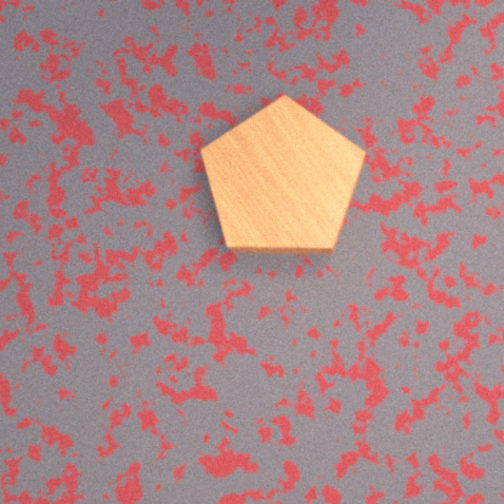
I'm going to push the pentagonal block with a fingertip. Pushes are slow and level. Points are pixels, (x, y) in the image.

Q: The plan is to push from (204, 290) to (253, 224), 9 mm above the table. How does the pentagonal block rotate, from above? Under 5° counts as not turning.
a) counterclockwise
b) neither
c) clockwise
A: b
